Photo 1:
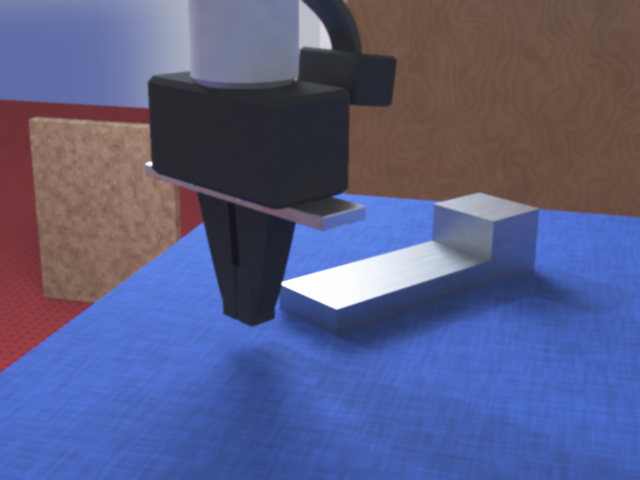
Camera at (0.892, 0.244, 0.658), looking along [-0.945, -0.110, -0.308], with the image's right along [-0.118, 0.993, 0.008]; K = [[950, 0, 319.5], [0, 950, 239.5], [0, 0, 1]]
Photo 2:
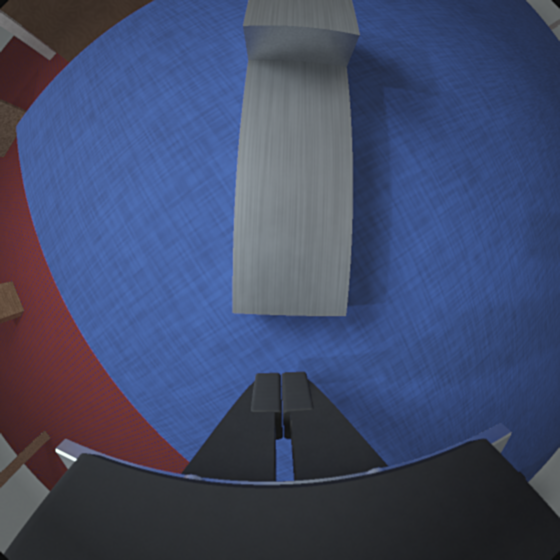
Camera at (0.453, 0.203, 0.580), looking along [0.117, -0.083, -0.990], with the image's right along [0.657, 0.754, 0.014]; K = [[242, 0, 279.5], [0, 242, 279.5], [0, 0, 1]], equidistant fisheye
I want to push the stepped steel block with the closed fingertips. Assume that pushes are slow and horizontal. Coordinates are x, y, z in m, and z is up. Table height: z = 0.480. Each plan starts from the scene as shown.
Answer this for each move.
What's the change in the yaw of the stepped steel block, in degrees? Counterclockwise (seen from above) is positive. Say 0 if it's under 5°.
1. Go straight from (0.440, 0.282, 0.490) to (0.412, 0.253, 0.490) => 0
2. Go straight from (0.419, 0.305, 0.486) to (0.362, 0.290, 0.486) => 28
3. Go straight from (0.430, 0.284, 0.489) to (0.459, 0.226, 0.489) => -12
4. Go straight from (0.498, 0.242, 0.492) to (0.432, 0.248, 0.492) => -15
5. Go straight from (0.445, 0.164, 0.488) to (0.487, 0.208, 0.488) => 29
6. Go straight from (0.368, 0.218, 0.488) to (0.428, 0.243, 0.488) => 24
